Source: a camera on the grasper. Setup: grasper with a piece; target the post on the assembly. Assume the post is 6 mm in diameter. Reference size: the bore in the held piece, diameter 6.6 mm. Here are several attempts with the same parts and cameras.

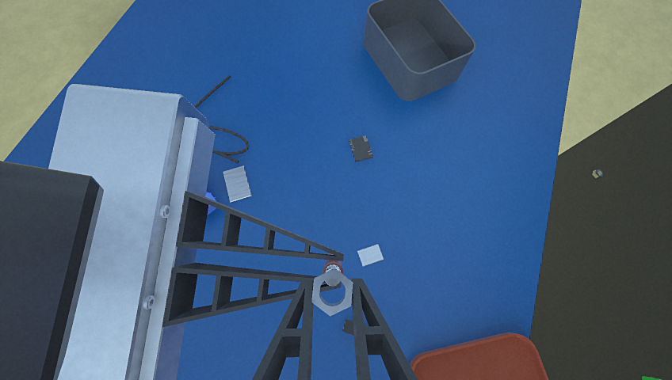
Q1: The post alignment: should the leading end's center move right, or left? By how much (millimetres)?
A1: 0 mm

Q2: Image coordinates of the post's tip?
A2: [332, 277]

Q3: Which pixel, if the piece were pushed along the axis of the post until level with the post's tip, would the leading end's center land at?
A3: [332, 277]

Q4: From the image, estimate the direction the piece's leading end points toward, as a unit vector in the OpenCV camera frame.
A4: [0.00, 0.22, 0.98]

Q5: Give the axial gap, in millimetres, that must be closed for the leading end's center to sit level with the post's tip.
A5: Hard to tell from nearly end-on: probably 15 to 27 mm. A look from the side would help.

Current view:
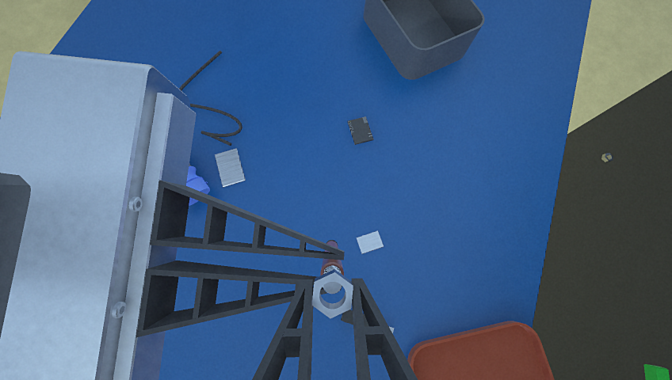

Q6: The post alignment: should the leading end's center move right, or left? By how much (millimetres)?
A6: 0 mm

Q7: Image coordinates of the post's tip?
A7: [332, 283]

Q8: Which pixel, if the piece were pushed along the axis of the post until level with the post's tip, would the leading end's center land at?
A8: [332, 283]

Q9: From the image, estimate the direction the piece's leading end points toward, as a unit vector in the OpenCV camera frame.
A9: [-0.02, 0.09, 1.00]

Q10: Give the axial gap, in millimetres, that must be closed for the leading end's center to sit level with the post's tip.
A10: Hard to tell from nearly end-on: probably 0 to 10 mm. A look from the side would help.

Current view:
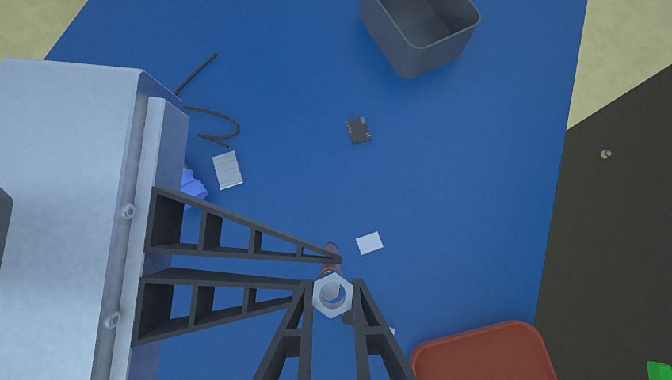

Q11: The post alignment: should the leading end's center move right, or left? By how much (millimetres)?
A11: Left, 1 mm

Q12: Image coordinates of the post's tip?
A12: [329, 290]

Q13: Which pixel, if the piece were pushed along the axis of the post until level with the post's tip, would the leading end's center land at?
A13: [332, 285]

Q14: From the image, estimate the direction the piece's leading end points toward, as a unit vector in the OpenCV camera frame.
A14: [-0.02, 0.09, 1.00]

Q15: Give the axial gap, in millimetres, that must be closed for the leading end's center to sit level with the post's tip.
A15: Hard to tell from nearly end-on: probably 0 to 8 mm. A look from the side would help.

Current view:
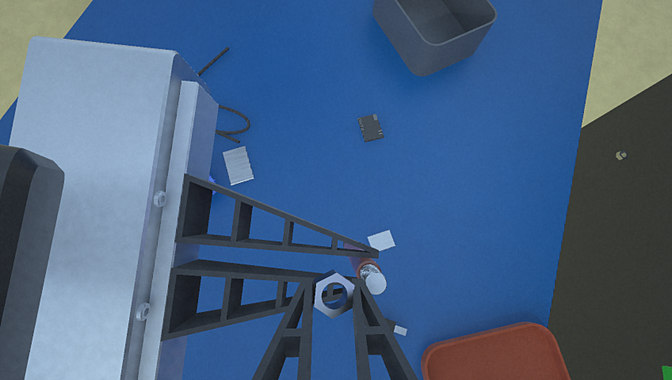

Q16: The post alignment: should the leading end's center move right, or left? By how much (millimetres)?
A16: Right, 12 mm

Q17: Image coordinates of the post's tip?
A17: [376, 284]

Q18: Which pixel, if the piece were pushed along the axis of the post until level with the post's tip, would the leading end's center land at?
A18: [330, 289]

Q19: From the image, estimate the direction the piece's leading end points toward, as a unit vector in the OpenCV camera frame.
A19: [-0.21, 0.07, 0.98]

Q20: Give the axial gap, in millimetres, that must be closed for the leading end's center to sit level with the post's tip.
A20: Hard to tell from nearly end-on: probably 0 to 3 mm. A look from the side would help.

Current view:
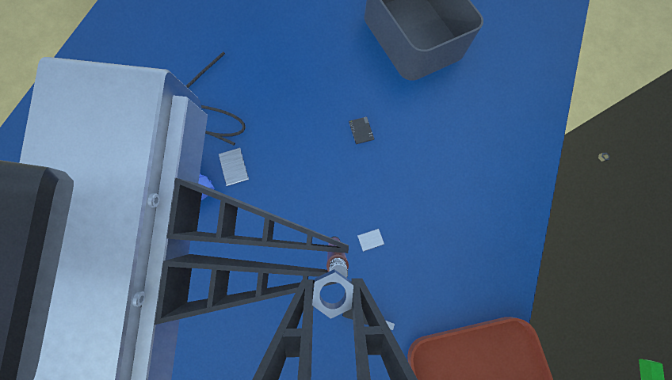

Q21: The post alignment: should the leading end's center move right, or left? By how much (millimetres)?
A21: Right, 2 mm

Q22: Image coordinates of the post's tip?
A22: [338, 273]

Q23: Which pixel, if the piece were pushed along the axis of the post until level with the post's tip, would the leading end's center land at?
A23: [332, 279]

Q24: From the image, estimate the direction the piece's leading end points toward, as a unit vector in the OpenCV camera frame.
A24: [-0.05, 0.09, 0.99]

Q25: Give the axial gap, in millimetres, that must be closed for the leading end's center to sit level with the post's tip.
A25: Hard to tell from nearly end-on: probably 6 to 17 mm. A look from the side would help.

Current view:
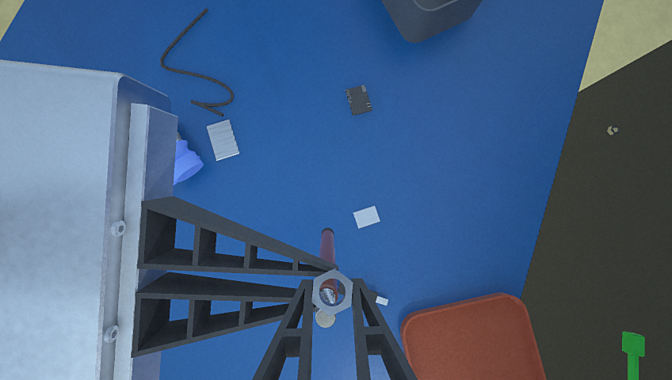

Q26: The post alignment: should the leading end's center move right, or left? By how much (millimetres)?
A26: Left, 2 mm

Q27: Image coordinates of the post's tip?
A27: [325, 318]

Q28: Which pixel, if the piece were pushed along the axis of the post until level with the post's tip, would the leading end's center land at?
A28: [332, 282]

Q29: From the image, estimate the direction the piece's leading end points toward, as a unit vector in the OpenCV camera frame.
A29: [0.00, 0.21, 0.98]

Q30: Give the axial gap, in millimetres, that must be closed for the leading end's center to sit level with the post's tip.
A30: 6 mm

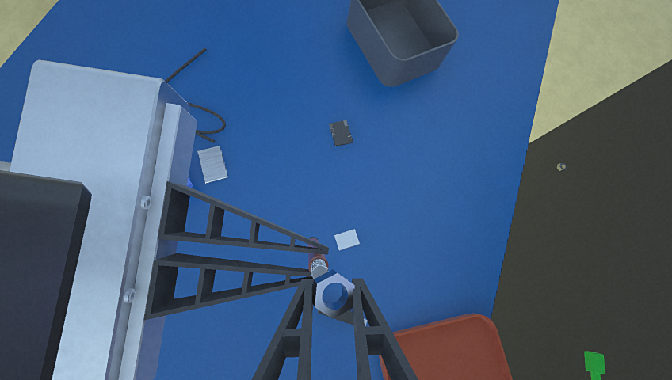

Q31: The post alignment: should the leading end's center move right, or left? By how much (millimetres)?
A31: Left, 1 mm

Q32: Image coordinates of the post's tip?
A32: [320, 273]

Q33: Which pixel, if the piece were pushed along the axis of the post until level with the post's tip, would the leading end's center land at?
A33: [324, 271]

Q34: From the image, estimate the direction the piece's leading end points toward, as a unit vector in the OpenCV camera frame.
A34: [-0.25, 0.05, 0.97]

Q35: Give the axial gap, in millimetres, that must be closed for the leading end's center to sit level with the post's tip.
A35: Hard to tell from nearly end-on: probably 17 to 29 mm. A look from the side would help.
